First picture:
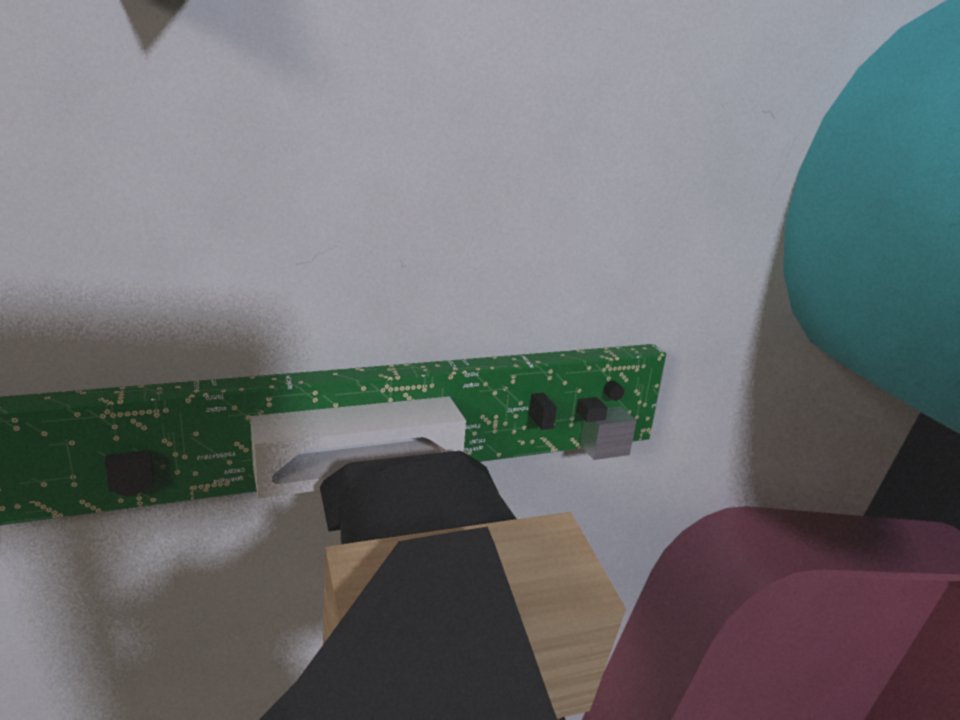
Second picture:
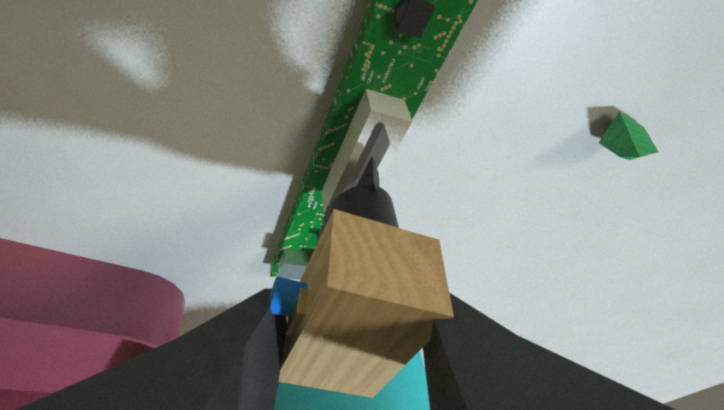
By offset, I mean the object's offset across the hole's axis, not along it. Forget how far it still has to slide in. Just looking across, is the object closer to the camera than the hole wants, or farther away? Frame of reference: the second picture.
farther away
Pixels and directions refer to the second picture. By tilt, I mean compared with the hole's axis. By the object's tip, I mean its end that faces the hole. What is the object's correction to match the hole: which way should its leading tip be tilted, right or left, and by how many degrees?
Left, 7 degrees
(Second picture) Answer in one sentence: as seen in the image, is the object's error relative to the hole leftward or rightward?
Its error is leftward.
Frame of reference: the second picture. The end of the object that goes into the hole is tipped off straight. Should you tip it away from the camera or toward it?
toward
